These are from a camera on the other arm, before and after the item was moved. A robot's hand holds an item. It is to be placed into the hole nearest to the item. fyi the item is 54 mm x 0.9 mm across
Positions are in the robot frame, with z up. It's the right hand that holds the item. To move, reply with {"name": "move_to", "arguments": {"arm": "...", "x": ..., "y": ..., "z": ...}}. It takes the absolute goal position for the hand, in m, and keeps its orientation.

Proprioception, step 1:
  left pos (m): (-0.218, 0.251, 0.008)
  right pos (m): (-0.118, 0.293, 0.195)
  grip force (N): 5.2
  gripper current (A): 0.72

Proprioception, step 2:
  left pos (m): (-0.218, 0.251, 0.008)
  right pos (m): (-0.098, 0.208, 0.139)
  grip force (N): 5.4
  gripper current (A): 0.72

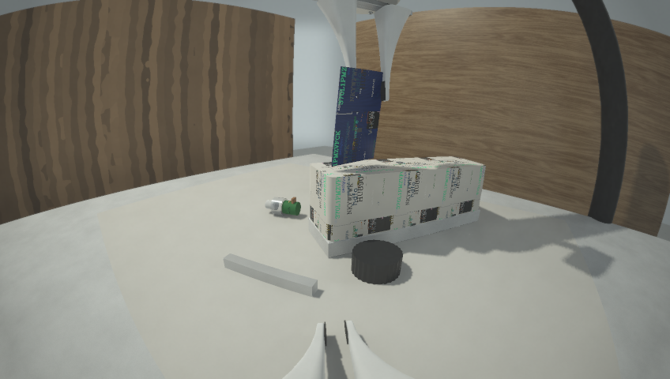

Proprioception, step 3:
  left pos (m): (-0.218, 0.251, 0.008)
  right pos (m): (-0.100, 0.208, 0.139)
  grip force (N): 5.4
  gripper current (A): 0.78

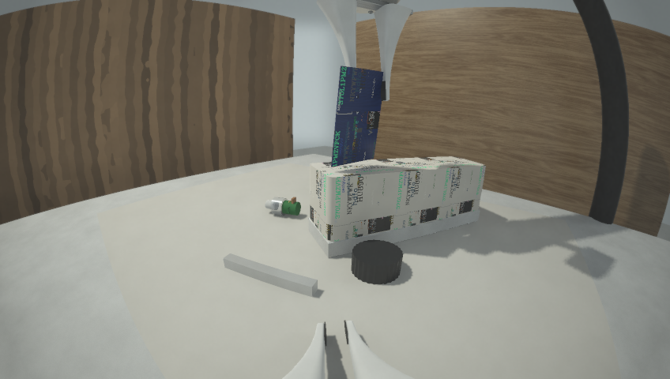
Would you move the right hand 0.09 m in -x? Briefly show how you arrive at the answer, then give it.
Now at (-0.100, 0.208, 0.139)
Move by (-0.090, 0.000, 0.000)
x: -0.100 - 0.090 = -0.190
y: 0.208 + 0.000 = 0.208
z: 0.139 + 0.000 = 0.139
Final answer: {"name": "move_to", "arguments": {"arm": "right", "x": -0.190, "y": 0.208, "z": 0.139}}
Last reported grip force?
5.4 N
